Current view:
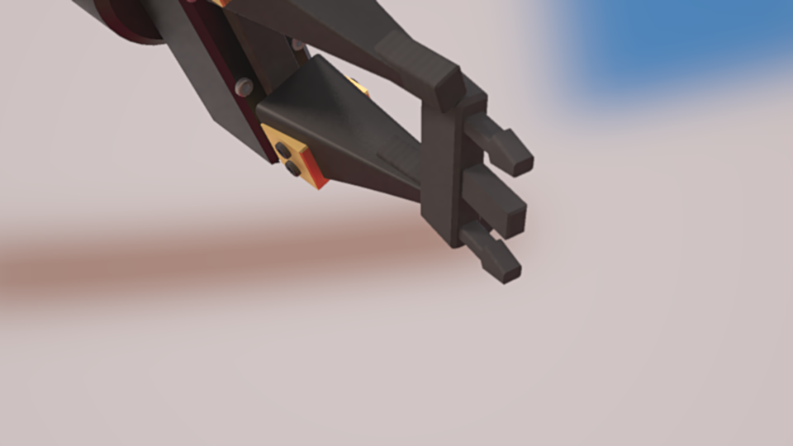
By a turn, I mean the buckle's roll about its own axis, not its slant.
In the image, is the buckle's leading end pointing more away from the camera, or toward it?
Toward
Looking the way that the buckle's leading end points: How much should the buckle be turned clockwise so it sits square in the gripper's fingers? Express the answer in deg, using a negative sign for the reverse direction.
16.9
